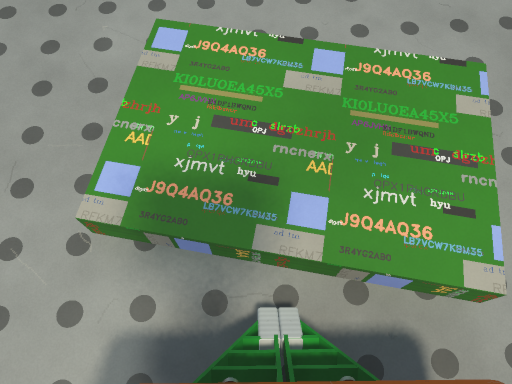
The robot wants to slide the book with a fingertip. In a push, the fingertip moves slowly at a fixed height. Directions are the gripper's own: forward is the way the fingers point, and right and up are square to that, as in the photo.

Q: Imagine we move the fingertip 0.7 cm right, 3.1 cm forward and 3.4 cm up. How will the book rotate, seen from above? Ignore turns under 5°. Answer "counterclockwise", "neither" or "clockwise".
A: neither

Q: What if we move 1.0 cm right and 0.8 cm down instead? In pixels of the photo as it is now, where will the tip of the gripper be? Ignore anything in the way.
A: [301, 331]

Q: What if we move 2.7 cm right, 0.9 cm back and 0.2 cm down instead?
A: [345, 333]
